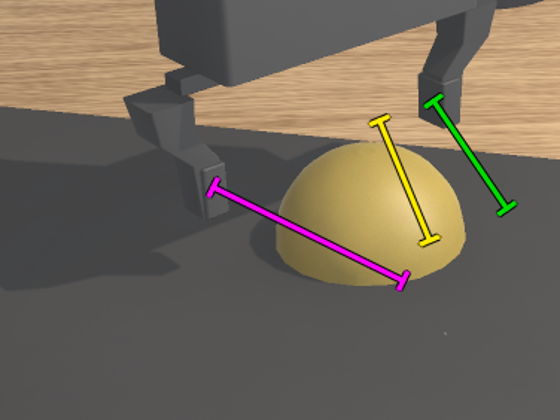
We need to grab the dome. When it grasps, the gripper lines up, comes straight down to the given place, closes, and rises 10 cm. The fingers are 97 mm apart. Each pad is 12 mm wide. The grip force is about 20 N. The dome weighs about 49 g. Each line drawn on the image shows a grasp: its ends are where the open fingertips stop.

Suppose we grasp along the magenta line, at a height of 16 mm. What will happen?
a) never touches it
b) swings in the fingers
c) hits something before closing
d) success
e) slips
e
